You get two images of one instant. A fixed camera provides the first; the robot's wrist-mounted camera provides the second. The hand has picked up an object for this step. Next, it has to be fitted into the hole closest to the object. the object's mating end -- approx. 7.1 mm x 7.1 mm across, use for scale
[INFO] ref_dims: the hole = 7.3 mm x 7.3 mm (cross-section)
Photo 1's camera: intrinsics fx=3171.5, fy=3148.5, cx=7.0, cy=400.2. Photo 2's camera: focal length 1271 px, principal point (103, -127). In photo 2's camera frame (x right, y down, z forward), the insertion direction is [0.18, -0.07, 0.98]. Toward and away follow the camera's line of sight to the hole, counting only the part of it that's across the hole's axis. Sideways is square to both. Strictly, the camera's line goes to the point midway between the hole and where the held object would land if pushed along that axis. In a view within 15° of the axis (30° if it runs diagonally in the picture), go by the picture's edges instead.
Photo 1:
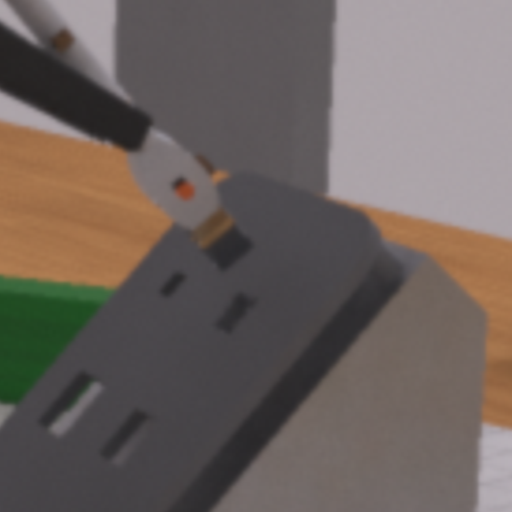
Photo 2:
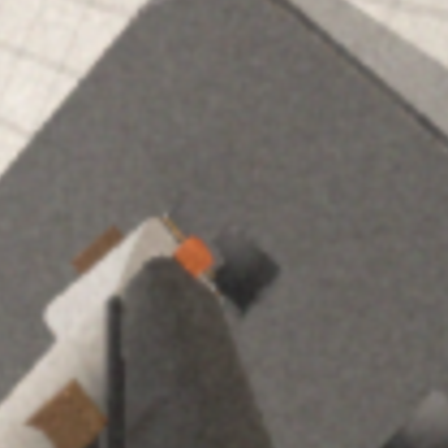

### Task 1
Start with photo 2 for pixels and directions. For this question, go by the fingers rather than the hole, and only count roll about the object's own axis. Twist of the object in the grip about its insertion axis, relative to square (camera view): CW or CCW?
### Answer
CW
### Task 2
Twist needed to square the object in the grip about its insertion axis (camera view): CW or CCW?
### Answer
CCW
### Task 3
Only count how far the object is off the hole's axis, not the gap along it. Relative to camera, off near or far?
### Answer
Near
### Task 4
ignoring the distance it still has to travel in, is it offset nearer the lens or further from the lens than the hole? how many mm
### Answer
nearer the lens, 3.2 mm
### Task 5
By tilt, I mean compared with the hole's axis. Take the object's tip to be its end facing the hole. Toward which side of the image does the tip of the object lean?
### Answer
Right
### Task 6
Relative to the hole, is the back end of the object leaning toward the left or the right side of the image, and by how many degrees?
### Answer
Toward the left side, 7 degrees
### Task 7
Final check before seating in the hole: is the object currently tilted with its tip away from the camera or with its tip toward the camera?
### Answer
It is tilted with its tip 3° away from the camera.
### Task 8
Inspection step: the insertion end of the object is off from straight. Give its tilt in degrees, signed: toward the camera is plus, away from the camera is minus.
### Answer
-3°
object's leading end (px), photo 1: (233, 254)
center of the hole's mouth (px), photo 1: (234, 312)
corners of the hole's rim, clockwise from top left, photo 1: (239, 292), (256, 300), (228, 332), (212, 324)
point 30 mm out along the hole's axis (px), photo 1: (114, 200)
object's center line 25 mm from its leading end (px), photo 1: (145, 146)
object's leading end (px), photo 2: (177, 252)
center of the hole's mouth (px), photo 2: (235, 274)
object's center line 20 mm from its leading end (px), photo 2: (126, 317)
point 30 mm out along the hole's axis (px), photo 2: (207, 410)
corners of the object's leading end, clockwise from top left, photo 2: (129, 245), (179, 202), (226, 258), (174, 301)
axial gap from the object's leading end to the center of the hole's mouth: 0.0073 m
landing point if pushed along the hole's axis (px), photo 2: (185, 227)
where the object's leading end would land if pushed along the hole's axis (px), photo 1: (261, 281)
